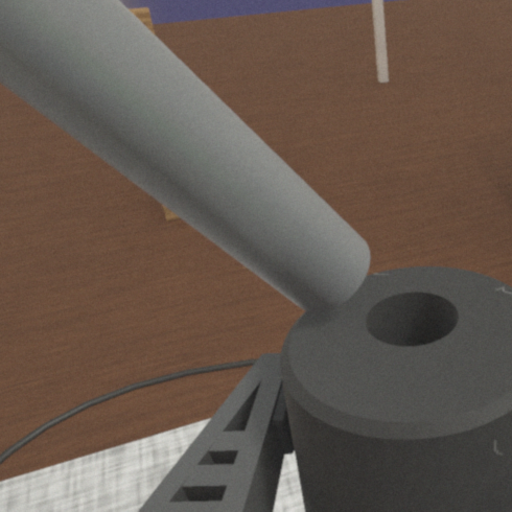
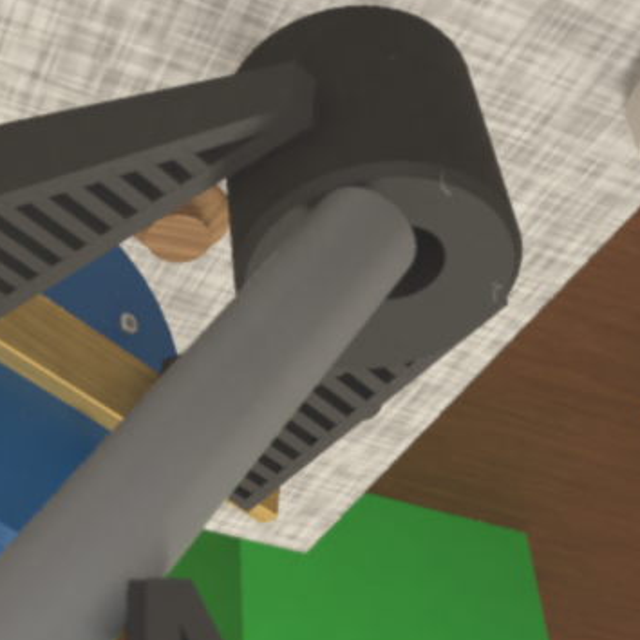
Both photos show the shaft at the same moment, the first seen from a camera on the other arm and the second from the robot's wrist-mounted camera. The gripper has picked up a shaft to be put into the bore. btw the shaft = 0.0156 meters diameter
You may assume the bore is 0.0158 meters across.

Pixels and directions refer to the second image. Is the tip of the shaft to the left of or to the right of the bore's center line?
left

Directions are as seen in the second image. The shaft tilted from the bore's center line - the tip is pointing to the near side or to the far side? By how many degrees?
far side, 12°

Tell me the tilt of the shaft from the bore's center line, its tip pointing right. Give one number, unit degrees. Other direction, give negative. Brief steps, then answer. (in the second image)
Tip at (364, 234)
50 mm back along its center line: (169, 464)
If it were straight, that would be at (421, 529)
The difference has a component of 233.6 px left
At about 8.58 px/mm, that's 233.6 / 8.58 = 27.2 mm
Its back end leans asin(27.2 / 50) = 33° that way, so its tip points right
=> 33

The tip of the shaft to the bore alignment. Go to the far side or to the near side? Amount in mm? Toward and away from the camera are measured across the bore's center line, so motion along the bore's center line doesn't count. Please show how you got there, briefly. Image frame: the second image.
The second image: tip at (364, 234), bore at (393, 263)
The first image: tip at (330, 271), bore at (412, 317)
Let g be the gap along the axis, d the offset away from the second image's camera, and s the offset to the right in the second image
s ≈ -3.2 mm
In the second image it looks -5.0 mm out along the axis: 0.7 g + 0.71 d + 0.01 s = -5.0
In the first image it looks 8.8 mm out along the axis: 0.82 g - 0.33 d + 0.47 s = 8.8
Solving: g = 7.0 mm, d = -13.9 mm
=> far side, 13.9 mm
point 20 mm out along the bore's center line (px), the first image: (406, 213)
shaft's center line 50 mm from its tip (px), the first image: (90, 65)
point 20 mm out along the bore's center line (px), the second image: (413, 360)
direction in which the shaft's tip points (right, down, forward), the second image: [0.57, -0.60, 0.56]
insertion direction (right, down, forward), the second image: [0.00, -0.74, 0.67]
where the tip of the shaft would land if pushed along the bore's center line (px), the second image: (358, 201)
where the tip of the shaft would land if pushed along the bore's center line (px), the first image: (334, 306)

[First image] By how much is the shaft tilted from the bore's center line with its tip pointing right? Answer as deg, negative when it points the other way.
28

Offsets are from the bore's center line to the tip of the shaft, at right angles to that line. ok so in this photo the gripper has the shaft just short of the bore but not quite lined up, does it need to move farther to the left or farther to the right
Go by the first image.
farther to the right

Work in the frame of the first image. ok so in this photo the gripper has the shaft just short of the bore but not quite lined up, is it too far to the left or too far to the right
too far to the left
